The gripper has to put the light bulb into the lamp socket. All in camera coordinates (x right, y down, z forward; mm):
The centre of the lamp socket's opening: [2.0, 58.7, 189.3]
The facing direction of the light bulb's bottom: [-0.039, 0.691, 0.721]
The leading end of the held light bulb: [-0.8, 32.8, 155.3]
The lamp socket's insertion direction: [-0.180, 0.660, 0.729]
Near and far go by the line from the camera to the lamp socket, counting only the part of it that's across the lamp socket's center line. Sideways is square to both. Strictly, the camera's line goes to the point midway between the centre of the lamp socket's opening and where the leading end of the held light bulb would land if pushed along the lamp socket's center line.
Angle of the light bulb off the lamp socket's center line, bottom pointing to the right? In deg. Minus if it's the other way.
8
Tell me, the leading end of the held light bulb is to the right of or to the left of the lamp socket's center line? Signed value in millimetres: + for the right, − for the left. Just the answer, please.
-9
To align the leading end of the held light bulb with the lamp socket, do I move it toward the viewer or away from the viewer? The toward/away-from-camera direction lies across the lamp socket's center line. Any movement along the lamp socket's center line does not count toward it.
Away
